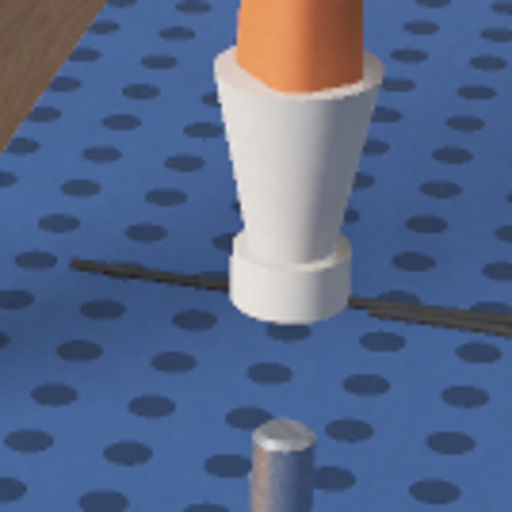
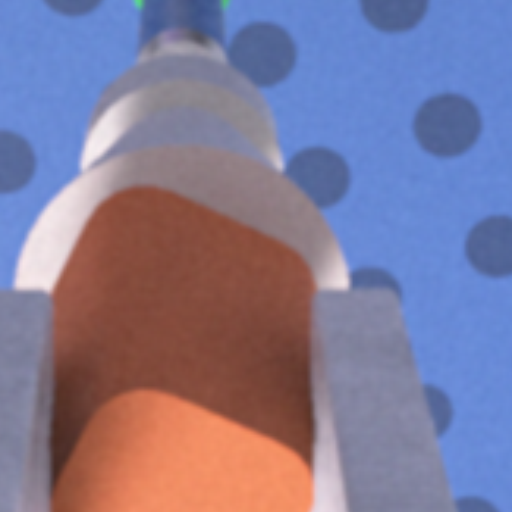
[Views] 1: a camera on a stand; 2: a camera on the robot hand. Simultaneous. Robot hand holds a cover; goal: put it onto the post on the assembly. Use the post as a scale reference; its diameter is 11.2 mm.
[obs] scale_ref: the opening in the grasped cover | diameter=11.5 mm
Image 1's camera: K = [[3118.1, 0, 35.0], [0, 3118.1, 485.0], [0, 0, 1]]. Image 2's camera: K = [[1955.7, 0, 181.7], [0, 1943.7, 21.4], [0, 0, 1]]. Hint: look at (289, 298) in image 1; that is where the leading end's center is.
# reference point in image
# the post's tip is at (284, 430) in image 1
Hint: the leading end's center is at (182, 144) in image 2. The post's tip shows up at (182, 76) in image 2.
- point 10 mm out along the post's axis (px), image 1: (286, 380)
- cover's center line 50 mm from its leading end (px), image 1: (300, 27)
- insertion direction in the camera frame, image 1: [0.00, 0.87, 0.49]
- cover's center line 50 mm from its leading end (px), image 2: (182, 337)
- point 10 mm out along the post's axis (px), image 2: (182, 100)
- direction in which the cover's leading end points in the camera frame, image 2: [0.00, -0.25, 0.97]
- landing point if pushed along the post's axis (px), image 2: (182, 76)
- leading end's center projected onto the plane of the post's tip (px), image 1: (284, 430)

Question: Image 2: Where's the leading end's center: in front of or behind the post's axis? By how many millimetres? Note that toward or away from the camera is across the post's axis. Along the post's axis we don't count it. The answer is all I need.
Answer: 0.0 mm
